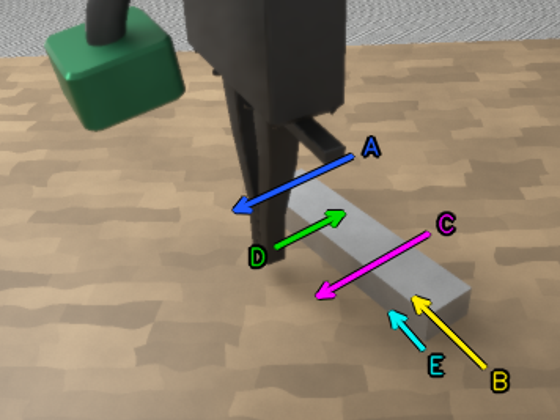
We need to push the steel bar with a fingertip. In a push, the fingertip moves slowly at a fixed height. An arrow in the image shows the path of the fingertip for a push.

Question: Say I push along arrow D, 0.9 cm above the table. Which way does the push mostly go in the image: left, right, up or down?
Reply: right

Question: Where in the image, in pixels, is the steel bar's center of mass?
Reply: (355, 244)

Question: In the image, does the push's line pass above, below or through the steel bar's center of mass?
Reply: Above it

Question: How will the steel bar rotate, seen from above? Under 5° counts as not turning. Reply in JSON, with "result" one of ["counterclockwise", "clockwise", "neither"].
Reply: {"result": "clockwise"}
